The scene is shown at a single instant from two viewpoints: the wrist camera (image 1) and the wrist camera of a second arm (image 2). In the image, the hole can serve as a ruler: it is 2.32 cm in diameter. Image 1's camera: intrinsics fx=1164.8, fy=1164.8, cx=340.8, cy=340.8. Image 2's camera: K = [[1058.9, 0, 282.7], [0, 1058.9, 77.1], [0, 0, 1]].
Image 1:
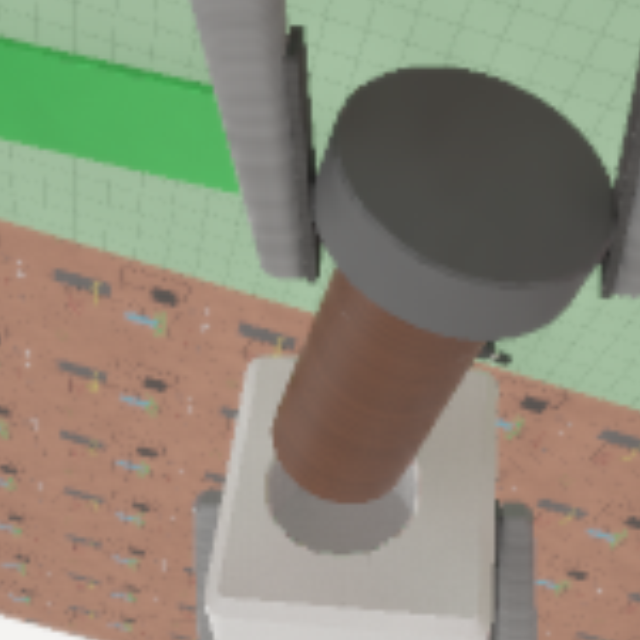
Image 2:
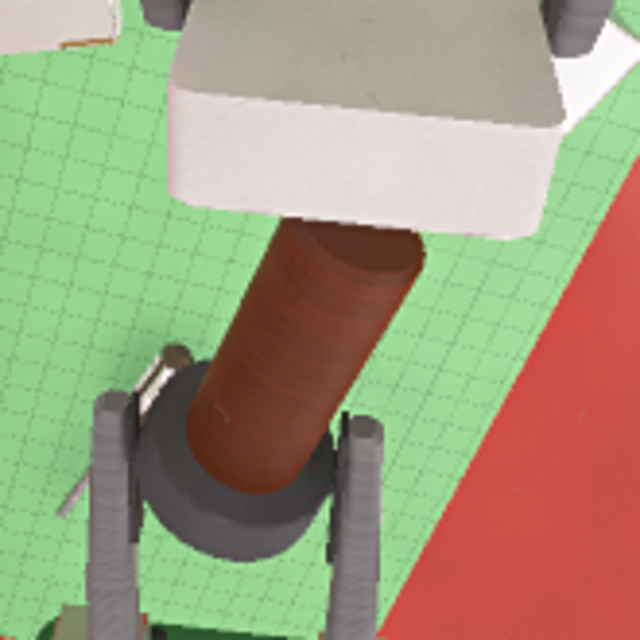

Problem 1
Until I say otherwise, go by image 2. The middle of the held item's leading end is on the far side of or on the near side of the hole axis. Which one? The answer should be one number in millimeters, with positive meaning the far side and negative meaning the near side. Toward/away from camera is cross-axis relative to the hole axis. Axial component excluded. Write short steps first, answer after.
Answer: Image 2: tip at (360, 224), hole at (373, 124)
Image 1: tip at (339, 444), hole at (342, 484)
Let g be the gap along the axis, d the offset away from image 2's camera, and s the offset to the right in image 2
s ≈ 0.1 mm
In image 2 it looks 13.7 mm out along the axis: 0.83 g - 0.56 d = 13.7
In image 1 it looks 5.7 mm out along the axis: 0.51 g + 0.86 d + 0.07 s = 5.7
Solving: g = 15.0 mm, d = -2.3 mm
Answer: -2.3
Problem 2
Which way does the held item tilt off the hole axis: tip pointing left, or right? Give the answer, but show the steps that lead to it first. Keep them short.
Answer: Tip at (360, 224)
50 mm back along its center line: (242, 443)
If it were straight, that would be at (328, 463)
The difference has a component of 87.6 px left
At about 6.24 px/mm, that's 87.6 / 6.24 = 14.0 mm
Its tail end leans asin(14.0 / 50) = 16° that way, so its tip points right
Answer: Right
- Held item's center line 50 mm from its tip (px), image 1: (455, 215)
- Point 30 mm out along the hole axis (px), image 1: (337, 370)
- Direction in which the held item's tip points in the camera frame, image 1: [-0.26, 0.57, 0.78]
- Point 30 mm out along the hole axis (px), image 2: (350, 294)
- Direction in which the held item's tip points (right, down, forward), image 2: [0.34, -0.78, -0.53]
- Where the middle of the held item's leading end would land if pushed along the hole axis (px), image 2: (373, 134)
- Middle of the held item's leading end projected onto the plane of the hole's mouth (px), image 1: (341, 497)
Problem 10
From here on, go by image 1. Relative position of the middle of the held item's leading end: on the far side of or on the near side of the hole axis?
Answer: Near side
